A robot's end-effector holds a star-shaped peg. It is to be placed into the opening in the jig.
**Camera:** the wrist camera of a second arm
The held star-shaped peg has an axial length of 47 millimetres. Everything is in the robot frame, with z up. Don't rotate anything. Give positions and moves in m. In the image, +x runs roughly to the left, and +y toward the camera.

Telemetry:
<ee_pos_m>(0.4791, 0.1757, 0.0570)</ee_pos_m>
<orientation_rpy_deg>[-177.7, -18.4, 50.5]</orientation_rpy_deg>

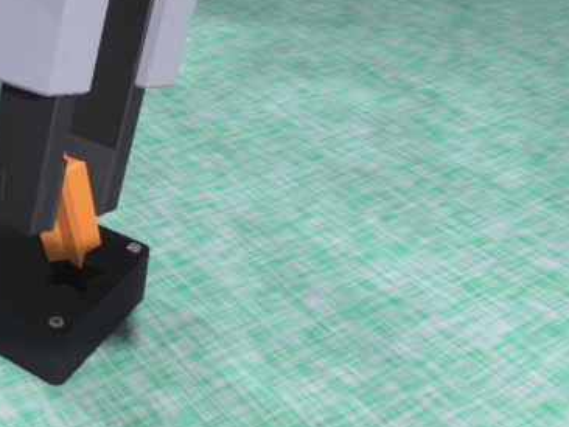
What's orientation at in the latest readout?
[-177.7, -18.4, 50.5]
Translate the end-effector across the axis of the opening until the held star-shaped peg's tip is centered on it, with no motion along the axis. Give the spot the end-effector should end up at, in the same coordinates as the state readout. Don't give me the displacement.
(0.4786, 0.1768, 0.0570)
